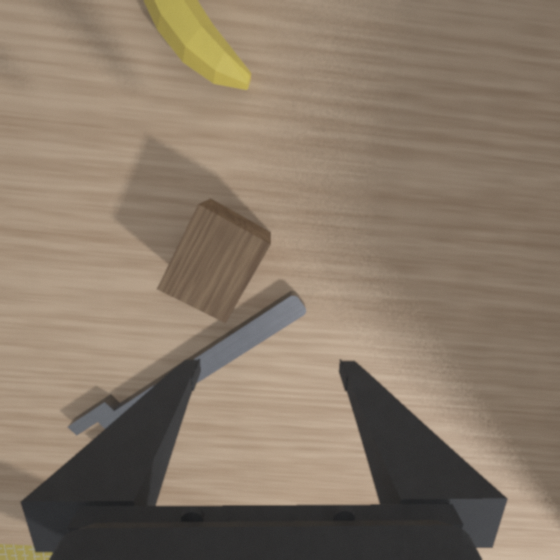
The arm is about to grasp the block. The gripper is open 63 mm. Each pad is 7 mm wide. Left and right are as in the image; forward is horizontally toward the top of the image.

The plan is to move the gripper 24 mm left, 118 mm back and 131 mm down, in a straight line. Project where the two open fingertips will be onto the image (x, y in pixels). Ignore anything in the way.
[212, 398] and [280, 398]

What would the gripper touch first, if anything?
Nothing
